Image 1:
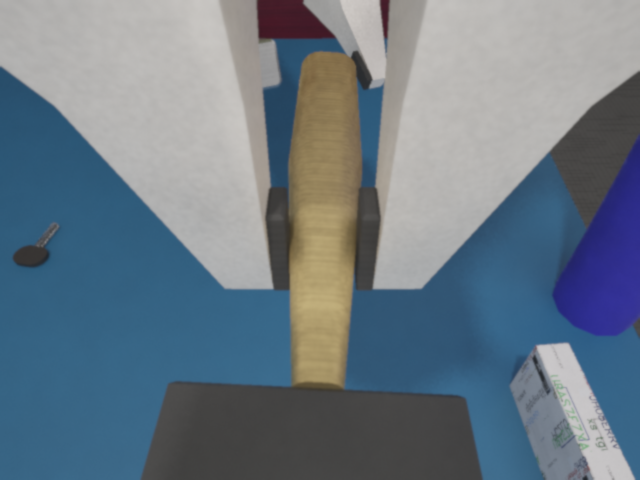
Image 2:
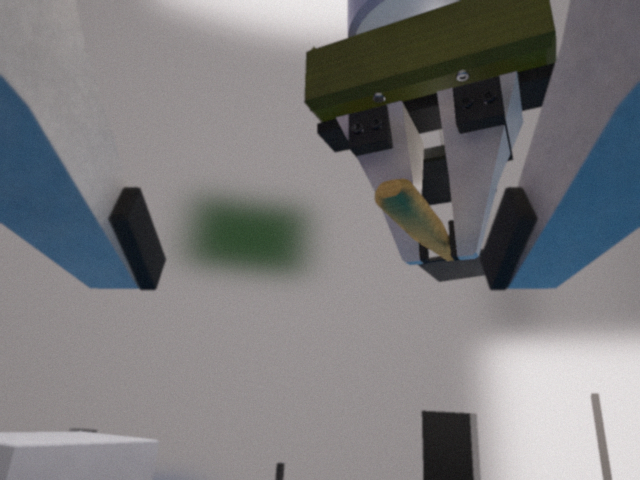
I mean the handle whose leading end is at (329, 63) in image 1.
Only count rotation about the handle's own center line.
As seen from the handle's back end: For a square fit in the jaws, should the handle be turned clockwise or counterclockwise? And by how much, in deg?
Counterclockwise, 3°
